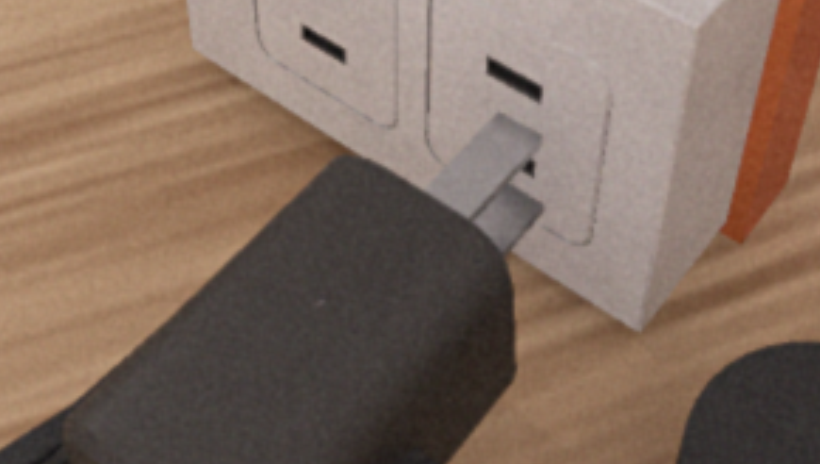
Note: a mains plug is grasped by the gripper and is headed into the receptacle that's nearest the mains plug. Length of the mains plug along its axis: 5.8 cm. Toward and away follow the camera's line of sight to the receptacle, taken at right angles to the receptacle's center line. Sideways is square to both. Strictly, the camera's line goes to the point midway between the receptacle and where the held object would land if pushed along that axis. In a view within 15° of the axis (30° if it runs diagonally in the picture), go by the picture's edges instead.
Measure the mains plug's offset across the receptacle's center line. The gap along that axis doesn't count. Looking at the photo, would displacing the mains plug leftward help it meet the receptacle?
Yes
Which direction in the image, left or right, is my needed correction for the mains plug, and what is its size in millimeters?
Left, 4.5 mm
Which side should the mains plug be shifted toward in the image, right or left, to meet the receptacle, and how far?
Left, 4.5 mm
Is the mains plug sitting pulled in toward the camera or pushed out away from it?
Pushed out away from the camera, 3.0 mm.
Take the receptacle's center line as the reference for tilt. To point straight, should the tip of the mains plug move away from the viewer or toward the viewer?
away
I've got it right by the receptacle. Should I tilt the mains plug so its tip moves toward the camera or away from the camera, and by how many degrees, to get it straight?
Tip away from the camera, 4.4°
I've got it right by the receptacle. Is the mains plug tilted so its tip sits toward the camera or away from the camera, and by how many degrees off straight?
Tip toward the camera, 4.4°
